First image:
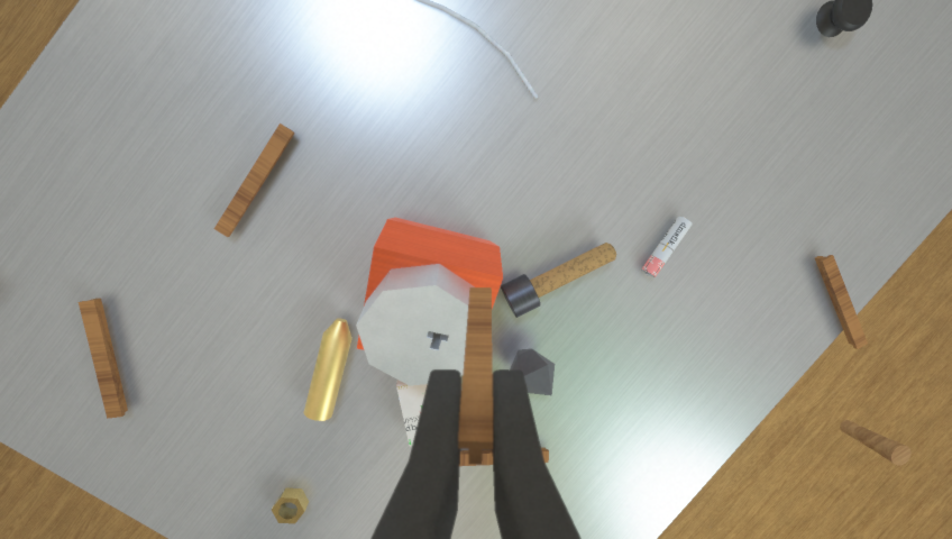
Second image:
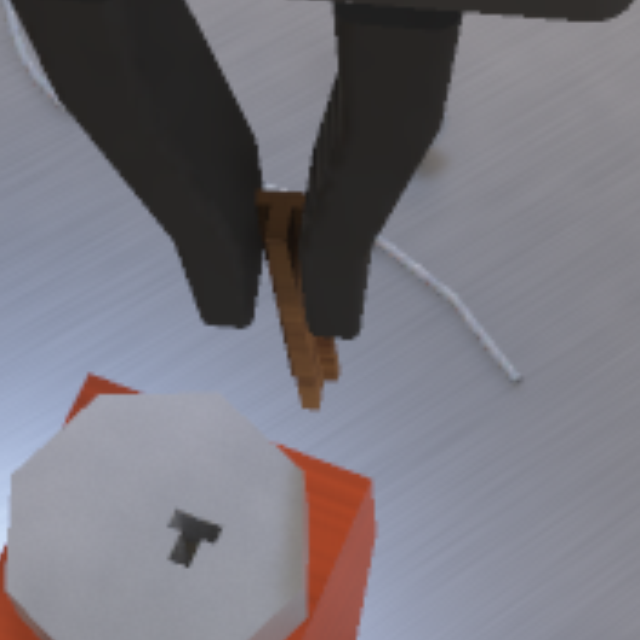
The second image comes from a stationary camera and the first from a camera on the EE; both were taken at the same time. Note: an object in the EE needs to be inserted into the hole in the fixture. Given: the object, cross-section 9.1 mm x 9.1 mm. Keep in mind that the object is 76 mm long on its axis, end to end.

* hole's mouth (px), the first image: (436, 341)
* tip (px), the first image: (480, 296)
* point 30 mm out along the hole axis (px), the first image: (430, 387)
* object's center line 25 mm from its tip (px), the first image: (479, 332)
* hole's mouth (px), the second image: (188, 540)
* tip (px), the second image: (313, 388)
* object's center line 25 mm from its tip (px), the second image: (303, 337)
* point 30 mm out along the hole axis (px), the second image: (172, 489)
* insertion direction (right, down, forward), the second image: [0.08, 0.38, 0.92]
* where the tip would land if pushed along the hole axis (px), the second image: (316, 404)
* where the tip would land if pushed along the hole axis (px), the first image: (480, 285)

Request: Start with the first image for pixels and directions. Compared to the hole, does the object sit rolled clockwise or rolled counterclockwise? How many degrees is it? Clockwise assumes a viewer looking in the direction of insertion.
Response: 15.1 degrees counterclockwise

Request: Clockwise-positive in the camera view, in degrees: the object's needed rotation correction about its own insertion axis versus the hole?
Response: 15.1°

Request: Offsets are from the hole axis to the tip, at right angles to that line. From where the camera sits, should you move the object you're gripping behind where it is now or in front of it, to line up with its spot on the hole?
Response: Behind

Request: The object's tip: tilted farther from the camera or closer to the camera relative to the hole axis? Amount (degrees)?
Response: 0.3 degrees farther

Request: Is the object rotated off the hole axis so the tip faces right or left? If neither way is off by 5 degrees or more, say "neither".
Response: neither
